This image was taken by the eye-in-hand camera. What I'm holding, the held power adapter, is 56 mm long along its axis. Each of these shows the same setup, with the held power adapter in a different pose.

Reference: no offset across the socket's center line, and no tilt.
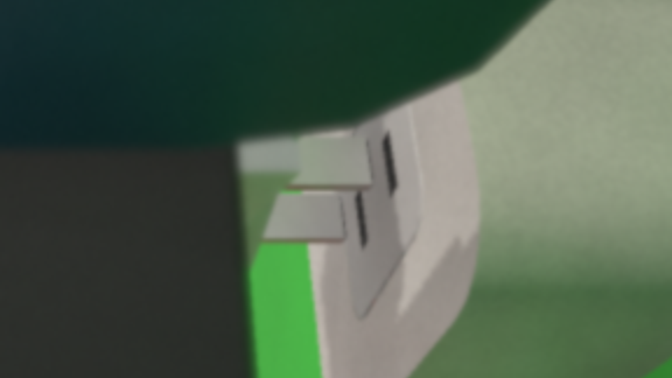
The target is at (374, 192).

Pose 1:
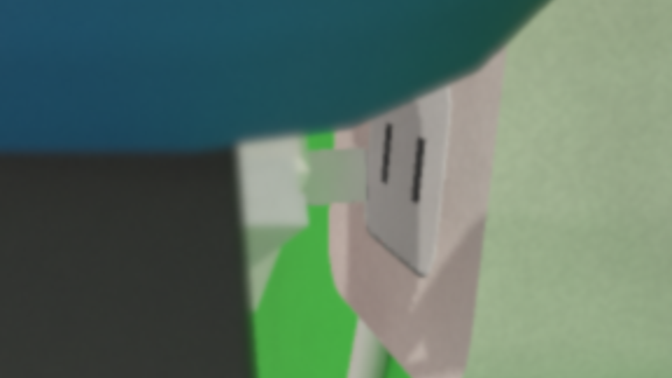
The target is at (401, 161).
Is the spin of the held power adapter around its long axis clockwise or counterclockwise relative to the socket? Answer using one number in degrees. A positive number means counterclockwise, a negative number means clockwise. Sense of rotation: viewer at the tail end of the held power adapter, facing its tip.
13.3

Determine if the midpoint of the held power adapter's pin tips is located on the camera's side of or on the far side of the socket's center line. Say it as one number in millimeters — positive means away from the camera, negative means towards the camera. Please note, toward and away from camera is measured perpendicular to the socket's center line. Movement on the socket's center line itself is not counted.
0.2

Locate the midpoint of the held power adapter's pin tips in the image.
(344, 177)

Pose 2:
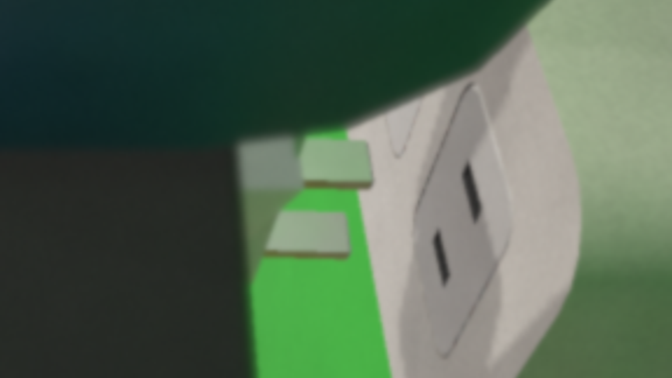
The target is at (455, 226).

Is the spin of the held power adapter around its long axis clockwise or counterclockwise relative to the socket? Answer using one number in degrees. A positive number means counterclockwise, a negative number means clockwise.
0.7

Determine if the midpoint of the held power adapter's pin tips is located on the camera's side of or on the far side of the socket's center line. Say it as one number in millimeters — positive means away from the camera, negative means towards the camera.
-3.4

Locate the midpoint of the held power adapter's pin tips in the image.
(359, 202)

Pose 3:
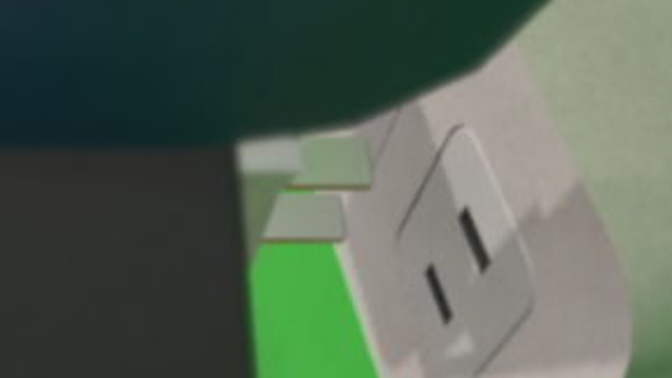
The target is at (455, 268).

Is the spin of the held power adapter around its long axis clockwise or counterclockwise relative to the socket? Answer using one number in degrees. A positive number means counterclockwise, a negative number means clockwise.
-3.3

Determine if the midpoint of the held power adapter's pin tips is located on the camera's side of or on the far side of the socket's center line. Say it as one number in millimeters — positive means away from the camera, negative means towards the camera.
4.0

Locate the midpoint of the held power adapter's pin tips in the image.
(356, 192)

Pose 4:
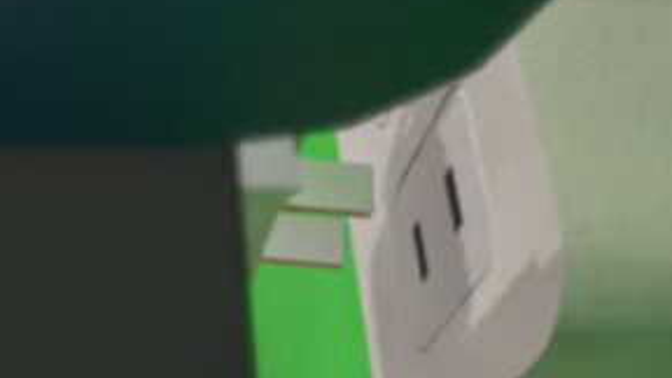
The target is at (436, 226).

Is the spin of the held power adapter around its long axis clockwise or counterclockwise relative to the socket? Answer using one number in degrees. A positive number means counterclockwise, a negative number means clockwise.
0.0

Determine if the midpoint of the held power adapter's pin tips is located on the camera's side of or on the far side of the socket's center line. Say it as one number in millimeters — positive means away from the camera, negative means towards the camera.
-1.9

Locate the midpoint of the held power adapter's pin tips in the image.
(358, 219)

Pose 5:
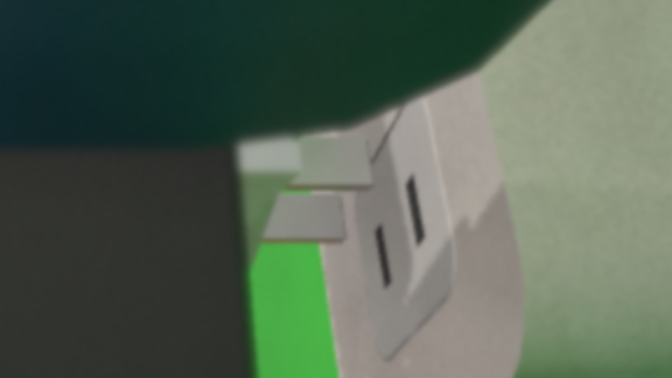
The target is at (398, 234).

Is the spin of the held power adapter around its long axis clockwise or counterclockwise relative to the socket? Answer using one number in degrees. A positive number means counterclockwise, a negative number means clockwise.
4.6

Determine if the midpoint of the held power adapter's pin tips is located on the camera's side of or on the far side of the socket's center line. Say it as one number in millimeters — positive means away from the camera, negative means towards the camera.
6.3

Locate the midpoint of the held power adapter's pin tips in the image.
(356, 192)

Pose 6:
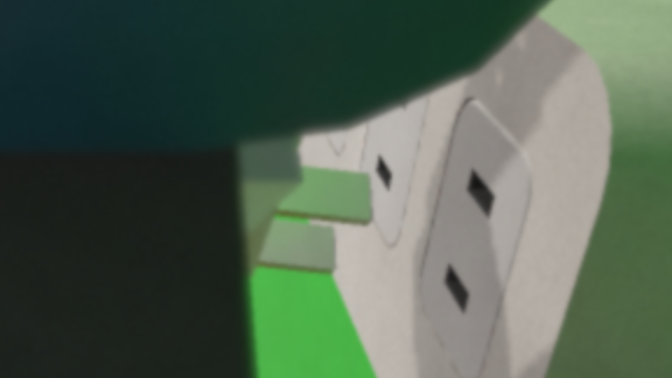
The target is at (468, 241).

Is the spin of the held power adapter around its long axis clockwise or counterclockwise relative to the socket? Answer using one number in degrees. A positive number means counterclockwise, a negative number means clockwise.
-33.5

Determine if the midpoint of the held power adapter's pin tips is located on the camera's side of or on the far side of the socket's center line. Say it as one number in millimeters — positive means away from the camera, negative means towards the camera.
4.3

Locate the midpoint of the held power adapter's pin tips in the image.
(352, 226)

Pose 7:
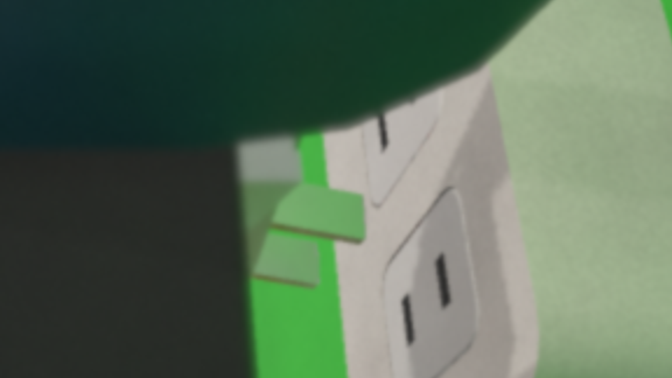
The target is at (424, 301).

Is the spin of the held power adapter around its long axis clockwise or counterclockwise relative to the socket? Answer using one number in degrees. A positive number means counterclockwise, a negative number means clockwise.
-0.5

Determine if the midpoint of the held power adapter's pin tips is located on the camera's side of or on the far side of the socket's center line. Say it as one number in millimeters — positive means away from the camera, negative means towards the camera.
-14.7

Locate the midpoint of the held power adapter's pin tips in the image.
(339, 243)
